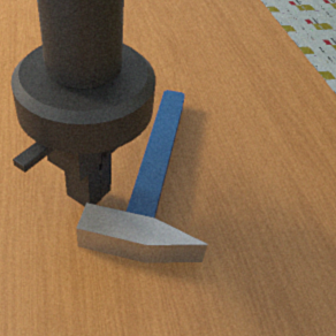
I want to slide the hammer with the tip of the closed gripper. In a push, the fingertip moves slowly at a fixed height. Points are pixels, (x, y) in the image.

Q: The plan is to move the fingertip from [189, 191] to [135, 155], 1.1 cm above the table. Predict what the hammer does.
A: It slides, and turns counterclockwise by about 30° (seen from above).
